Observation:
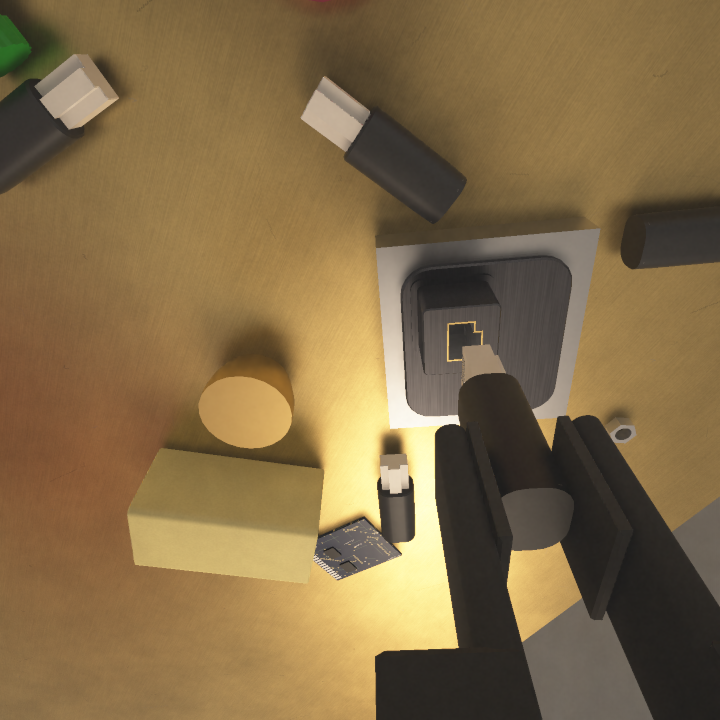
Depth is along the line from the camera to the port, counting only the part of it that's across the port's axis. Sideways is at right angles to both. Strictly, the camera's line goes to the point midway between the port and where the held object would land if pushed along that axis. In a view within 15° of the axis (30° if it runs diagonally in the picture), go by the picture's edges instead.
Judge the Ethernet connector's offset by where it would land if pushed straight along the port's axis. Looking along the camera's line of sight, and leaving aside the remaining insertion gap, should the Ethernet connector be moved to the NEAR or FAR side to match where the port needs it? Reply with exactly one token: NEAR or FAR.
FAR
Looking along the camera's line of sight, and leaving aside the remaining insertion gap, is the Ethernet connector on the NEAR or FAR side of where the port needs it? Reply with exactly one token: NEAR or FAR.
NEAR
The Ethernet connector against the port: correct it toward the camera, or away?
away
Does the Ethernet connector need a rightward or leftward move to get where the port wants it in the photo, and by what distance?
Leftward, 1.5 mm
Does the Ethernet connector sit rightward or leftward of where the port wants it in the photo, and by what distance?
Rightward, 1.5 mm
